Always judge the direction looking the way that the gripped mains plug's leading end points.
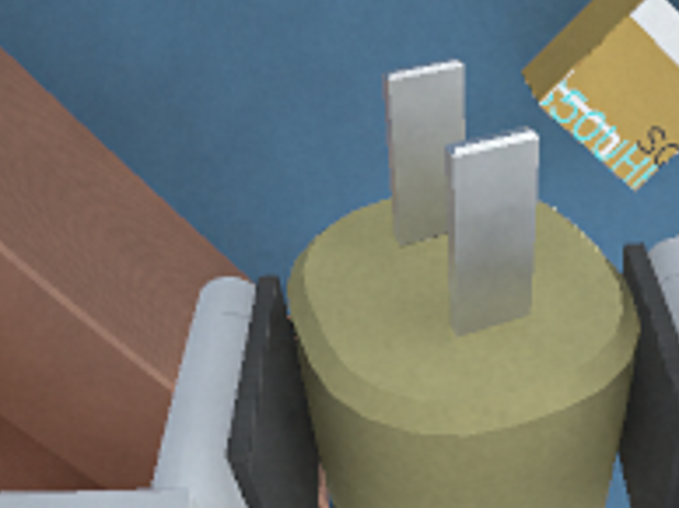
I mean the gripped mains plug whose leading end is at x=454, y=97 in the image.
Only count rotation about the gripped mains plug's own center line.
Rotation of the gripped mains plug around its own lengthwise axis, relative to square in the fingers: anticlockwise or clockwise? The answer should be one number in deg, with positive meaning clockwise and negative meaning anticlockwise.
+20
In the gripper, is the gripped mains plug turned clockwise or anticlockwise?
clockwise
